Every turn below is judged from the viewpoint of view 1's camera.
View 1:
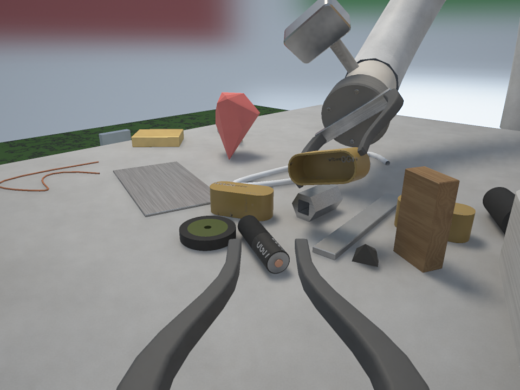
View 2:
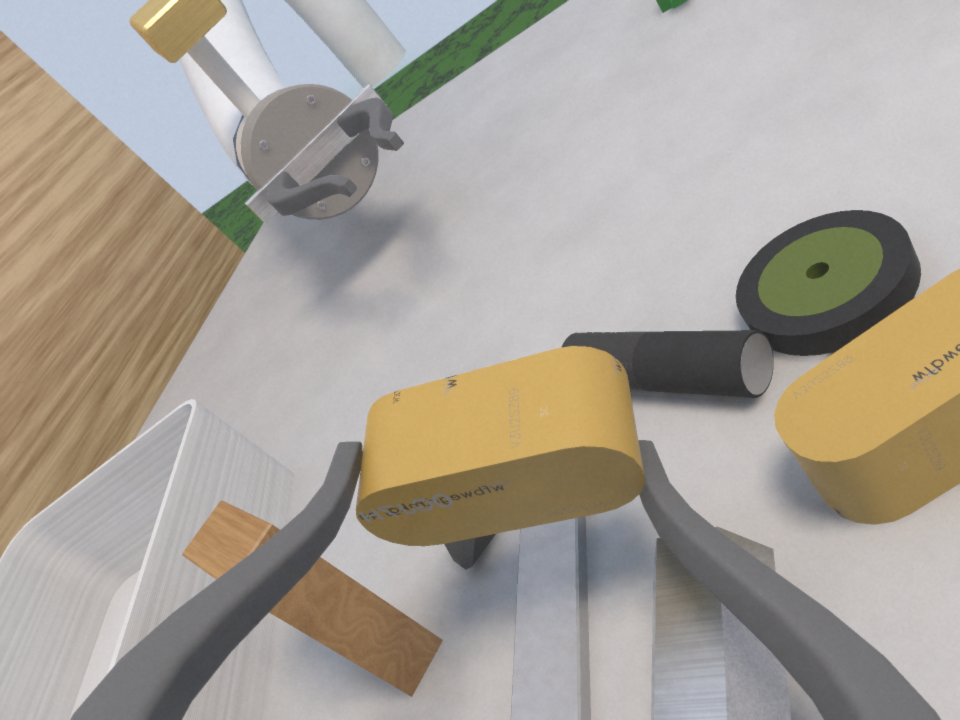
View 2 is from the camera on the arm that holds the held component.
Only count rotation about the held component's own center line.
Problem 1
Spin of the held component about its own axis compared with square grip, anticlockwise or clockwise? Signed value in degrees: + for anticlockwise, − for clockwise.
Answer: -22

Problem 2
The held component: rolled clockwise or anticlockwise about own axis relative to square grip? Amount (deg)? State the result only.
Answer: Clockwise, 22°
